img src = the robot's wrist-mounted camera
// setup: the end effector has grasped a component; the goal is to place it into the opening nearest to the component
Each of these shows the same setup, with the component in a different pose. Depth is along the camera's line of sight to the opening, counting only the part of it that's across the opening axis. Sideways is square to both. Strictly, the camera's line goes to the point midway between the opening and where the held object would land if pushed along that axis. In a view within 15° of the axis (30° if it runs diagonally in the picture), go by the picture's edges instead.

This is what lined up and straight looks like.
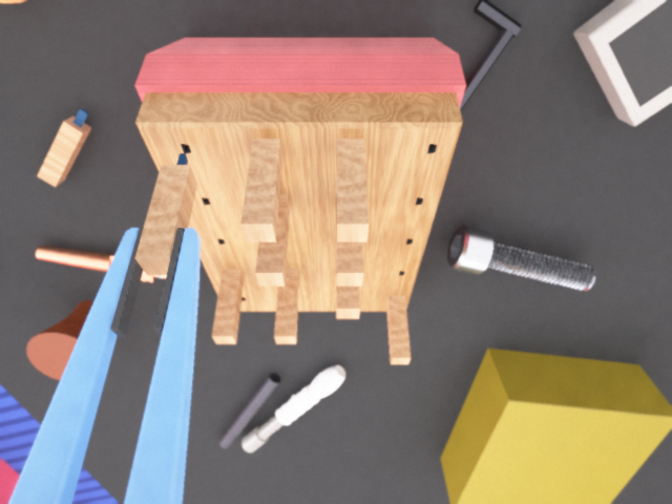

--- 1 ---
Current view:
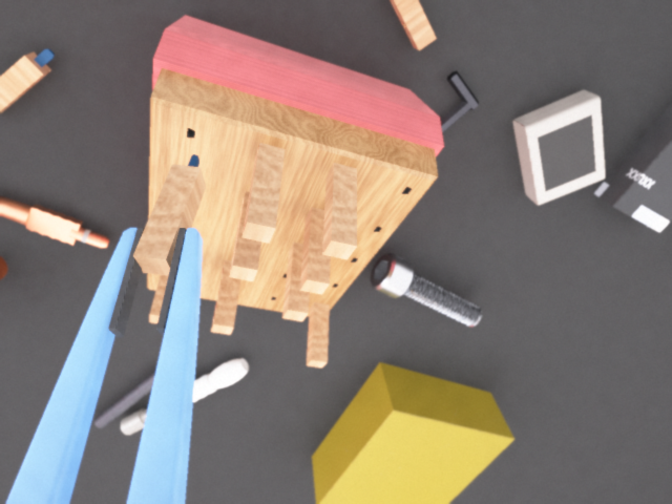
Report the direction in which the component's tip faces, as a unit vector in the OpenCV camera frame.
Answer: [0.11, -0.83, 0.55]

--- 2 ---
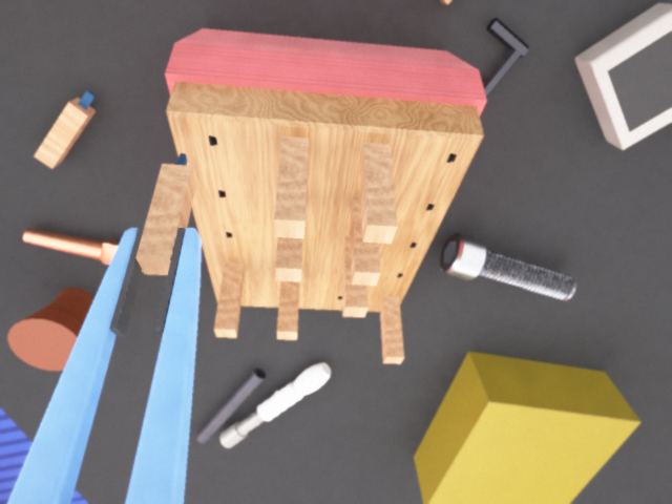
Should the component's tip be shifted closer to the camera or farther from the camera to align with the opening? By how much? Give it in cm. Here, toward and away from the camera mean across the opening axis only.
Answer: 0.45 cm closer
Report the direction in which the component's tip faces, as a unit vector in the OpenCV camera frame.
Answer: [0.00, -0.84, 0.54]

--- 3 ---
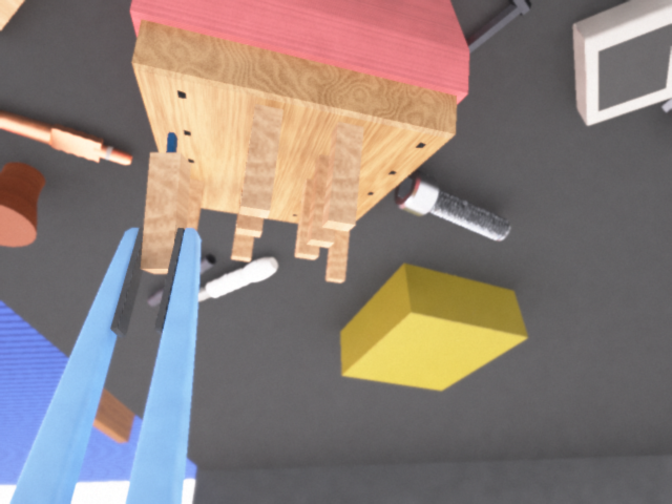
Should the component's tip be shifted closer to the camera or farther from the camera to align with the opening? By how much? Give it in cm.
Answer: 0.18 cm farther
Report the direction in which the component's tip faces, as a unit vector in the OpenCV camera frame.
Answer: [0.00, -0.98, 0.19]

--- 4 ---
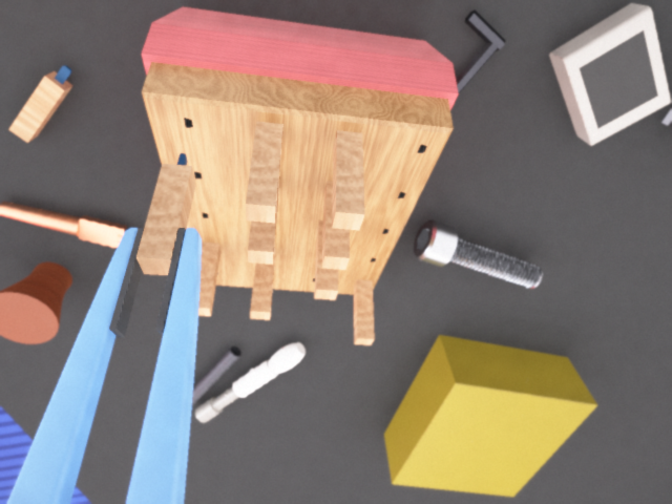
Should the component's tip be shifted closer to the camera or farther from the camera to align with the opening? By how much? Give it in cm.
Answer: 0.20 cm closer
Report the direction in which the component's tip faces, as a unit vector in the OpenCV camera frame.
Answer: [0.00, -0.84, 0.54]
